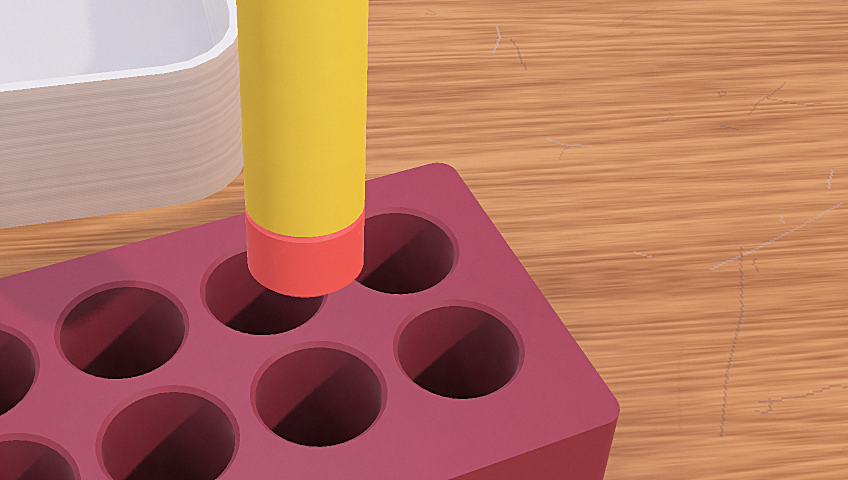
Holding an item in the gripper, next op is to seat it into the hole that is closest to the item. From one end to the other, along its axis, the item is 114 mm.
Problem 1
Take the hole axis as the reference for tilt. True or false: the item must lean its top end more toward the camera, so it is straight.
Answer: True
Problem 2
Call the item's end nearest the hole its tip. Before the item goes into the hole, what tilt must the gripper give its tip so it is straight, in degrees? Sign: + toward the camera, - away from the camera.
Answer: -8°
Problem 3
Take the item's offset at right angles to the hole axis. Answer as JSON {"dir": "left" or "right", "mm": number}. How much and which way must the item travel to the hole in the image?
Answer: {"dir": "right", "mm": 2.0}
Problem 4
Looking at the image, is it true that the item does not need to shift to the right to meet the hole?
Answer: No
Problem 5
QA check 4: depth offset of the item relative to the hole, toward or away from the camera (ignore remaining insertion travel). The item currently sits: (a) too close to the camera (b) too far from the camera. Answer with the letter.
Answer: a
